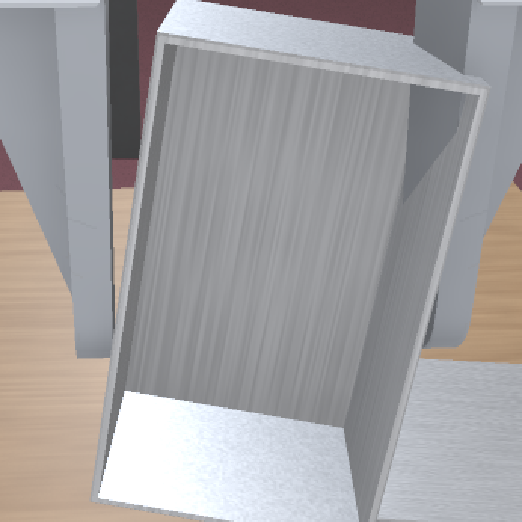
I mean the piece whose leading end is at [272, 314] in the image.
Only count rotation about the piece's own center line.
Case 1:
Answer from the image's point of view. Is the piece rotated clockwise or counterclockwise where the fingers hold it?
Clockwise
